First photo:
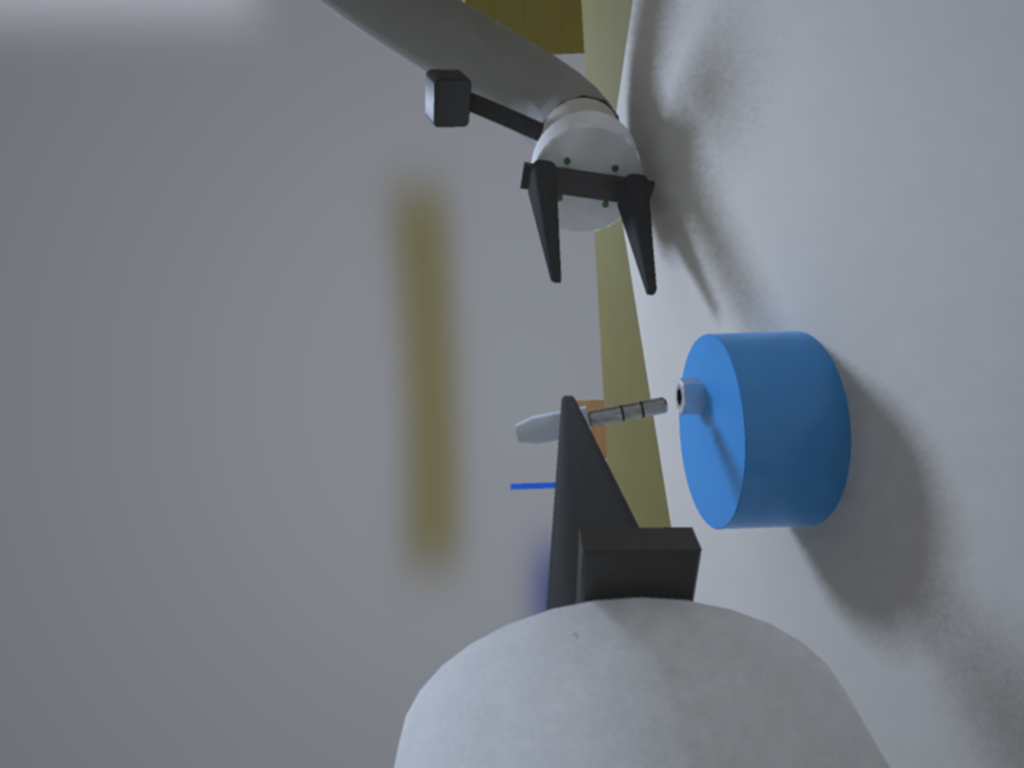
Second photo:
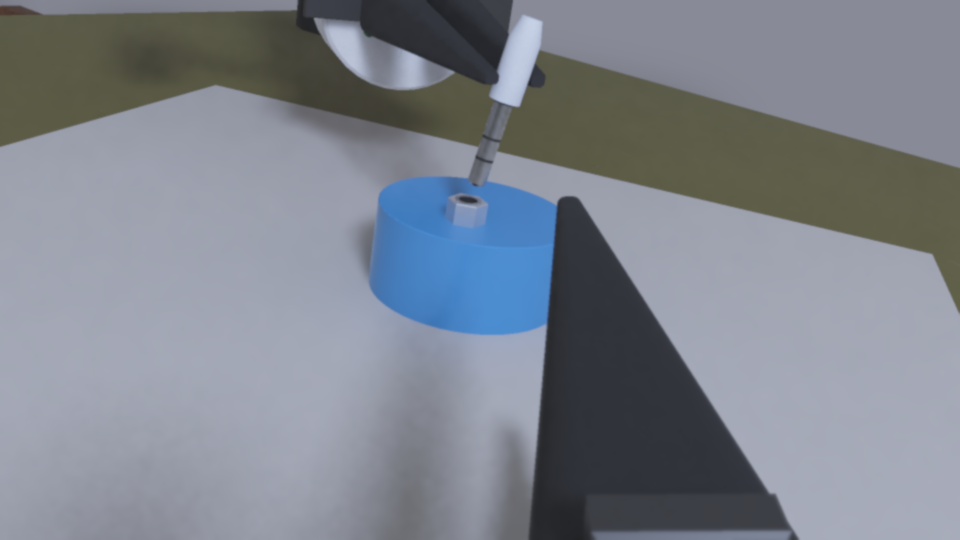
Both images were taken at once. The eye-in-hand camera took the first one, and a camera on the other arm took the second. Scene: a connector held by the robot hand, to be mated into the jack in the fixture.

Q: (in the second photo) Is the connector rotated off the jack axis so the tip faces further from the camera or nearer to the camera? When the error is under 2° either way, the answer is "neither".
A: nearer
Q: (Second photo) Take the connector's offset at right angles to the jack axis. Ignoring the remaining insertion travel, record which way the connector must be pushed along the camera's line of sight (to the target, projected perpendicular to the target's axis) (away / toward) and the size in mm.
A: Toward, 2.3 mm
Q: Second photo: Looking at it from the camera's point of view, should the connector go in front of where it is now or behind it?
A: front
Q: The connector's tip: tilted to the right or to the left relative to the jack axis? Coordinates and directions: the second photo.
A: left
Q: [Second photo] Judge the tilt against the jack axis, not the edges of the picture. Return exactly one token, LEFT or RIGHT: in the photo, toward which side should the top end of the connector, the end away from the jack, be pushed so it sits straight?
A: LEFT
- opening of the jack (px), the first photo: (679, 396)
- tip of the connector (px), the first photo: (666, 404)
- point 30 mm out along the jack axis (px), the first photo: (600, 399)
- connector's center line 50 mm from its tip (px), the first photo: (536, 429)
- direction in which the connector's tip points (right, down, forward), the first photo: [0.98, -0.20, -0.08]
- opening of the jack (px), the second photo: (468, 200)
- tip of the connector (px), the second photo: (475, 184)
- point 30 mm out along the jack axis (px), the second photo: (481, 114)
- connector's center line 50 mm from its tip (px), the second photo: (524, 41)
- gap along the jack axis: 5.1 mm
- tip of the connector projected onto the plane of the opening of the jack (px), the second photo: (473, 198)
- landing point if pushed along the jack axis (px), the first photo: (679, 404)
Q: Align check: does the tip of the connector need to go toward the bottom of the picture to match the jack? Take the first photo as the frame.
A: no
